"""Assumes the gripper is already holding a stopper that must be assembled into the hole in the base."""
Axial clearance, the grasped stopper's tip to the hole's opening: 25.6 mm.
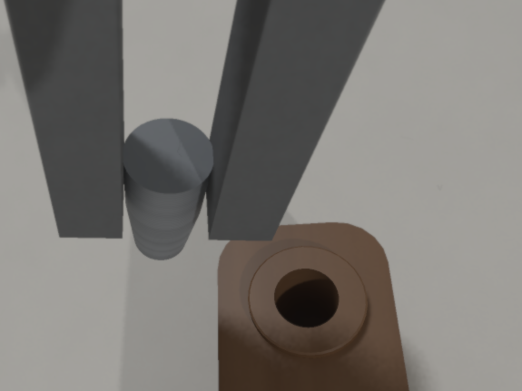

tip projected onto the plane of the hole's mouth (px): (185, 286)
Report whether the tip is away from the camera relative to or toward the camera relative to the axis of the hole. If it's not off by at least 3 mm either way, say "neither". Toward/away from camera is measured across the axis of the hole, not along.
away
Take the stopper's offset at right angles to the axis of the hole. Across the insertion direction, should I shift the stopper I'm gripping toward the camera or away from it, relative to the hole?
I should shift it toward the camera.
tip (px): (160, 236)
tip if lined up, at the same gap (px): (304, 245)
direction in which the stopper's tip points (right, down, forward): [-0.01, 0.50, 0.86]
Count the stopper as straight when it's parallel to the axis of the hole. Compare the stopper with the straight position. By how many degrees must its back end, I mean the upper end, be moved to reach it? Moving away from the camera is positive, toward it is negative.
+2.6°
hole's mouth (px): (306, 297)
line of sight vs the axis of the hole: 20.4 deg
